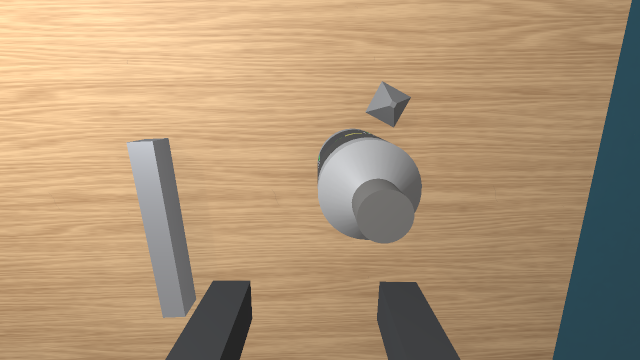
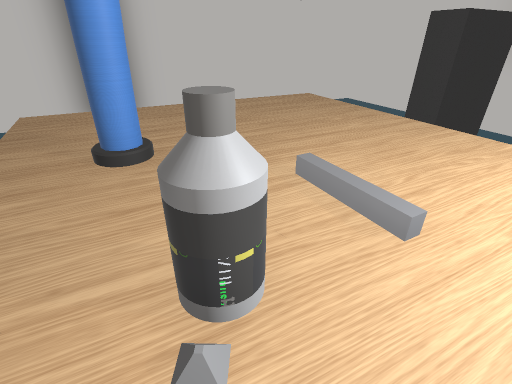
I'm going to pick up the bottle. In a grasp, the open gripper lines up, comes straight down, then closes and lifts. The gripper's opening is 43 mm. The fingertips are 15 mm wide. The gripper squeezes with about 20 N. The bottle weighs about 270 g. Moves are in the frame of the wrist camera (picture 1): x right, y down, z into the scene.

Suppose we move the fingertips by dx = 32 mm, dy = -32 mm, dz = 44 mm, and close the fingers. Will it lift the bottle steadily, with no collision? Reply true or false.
true

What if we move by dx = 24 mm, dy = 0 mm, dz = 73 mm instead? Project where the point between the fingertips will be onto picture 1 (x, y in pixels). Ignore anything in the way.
(356, 247)
